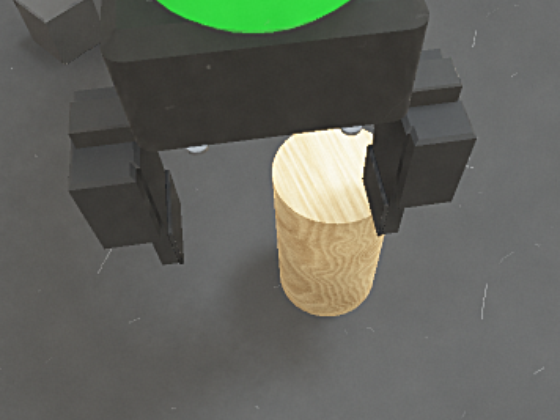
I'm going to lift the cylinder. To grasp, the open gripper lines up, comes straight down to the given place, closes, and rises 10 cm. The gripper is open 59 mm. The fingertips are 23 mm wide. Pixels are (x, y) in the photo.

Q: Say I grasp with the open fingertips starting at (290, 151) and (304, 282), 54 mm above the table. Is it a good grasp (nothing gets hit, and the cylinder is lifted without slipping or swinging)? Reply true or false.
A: true
